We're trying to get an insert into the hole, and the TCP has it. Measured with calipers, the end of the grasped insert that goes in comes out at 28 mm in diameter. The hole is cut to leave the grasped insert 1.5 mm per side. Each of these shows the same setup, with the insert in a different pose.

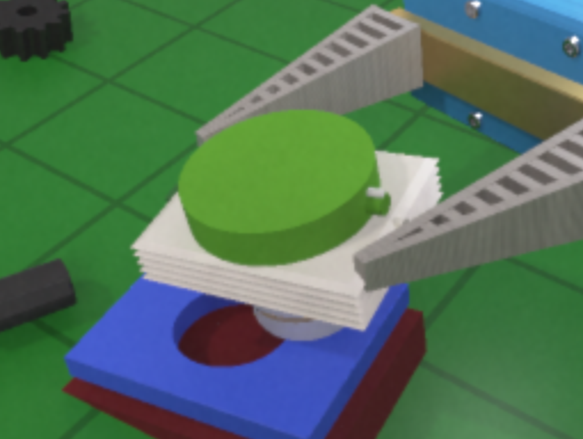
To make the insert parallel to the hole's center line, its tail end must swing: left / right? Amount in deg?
5 deg right
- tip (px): x=309, y=301
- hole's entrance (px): x=232, y=323

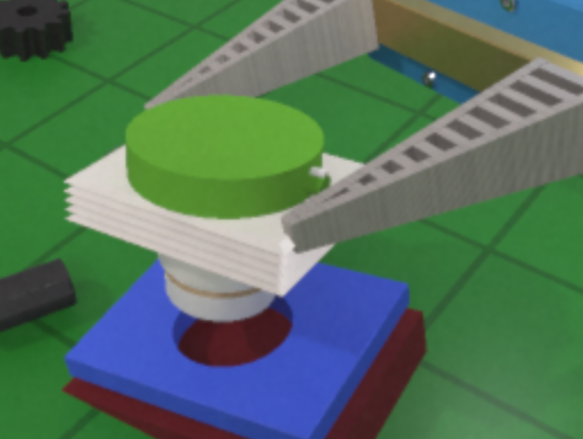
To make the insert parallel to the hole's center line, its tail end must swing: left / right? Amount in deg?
11 deg left
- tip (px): x=221, y=289
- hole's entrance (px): x=232, y=323

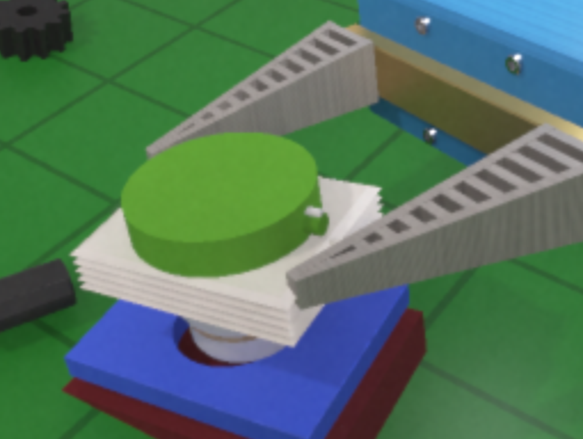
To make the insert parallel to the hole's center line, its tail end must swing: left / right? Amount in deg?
0 deg
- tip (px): x=247, y=325
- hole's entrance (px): x=232, y=323

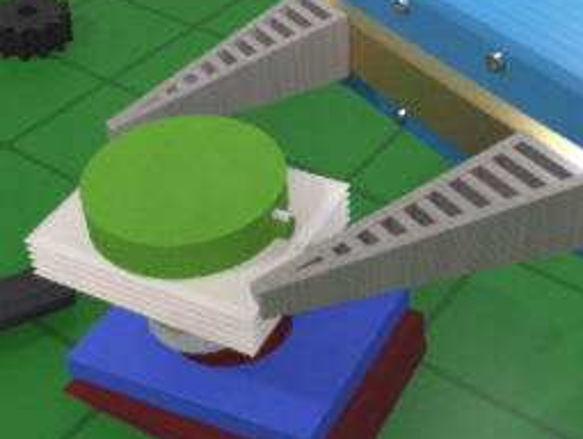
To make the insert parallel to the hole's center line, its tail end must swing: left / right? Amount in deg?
3 deg left
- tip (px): x=204, y=312
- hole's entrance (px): x=232, y=323
